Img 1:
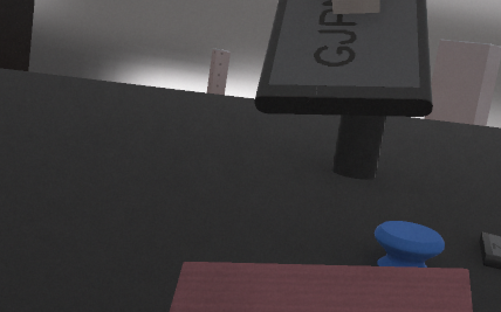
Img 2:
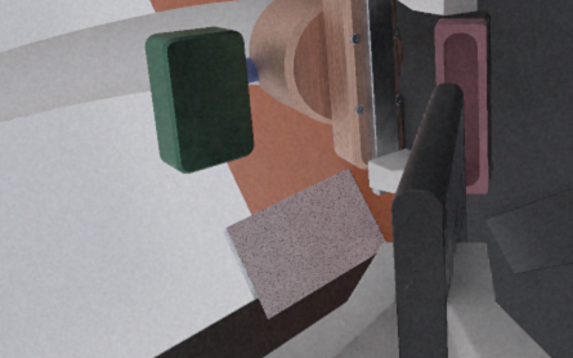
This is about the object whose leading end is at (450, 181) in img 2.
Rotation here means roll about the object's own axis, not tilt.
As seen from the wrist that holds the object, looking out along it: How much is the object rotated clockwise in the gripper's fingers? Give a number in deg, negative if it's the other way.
0
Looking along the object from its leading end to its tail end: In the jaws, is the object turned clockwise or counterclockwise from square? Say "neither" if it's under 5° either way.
neither
